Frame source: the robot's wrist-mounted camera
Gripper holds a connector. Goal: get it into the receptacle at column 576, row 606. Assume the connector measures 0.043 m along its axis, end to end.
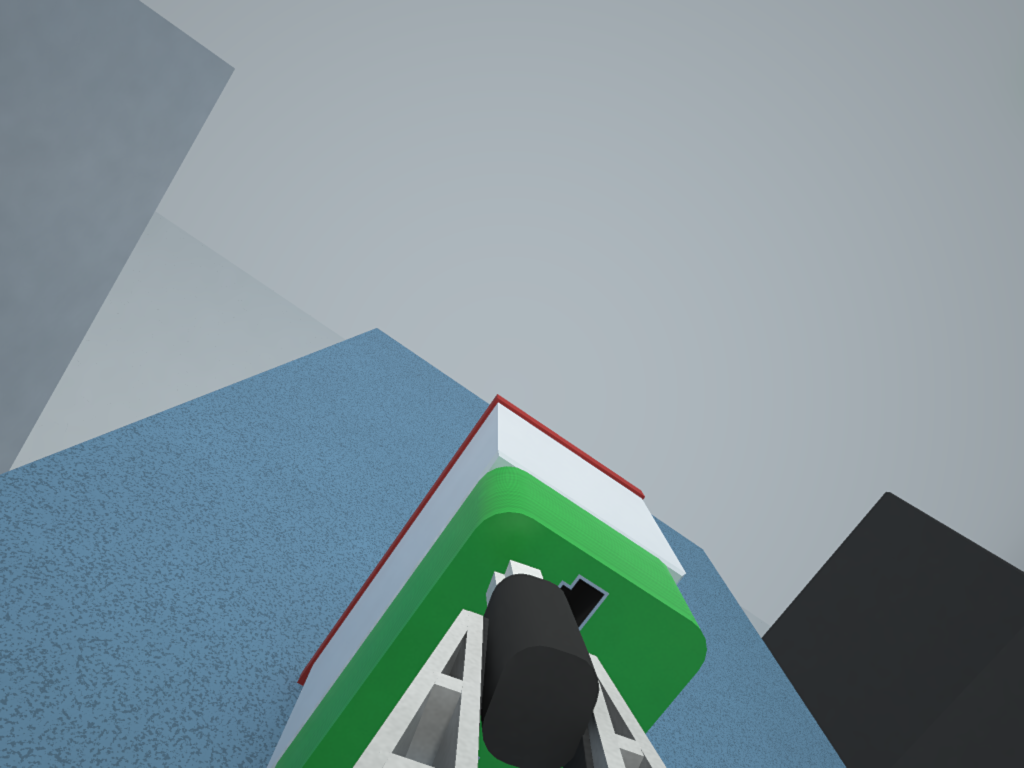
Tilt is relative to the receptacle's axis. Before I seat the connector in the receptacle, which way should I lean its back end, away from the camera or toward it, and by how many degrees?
Away from the camera, by 6.5 degrees.

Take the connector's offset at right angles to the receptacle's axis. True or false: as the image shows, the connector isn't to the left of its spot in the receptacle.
False

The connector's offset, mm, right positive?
-13 mm

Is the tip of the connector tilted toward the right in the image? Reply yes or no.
no

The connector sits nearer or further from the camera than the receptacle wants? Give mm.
Nearer, 11 mm.

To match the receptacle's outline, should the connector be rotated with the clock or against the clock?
with

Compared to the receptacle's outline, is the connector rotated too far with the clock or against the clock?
against
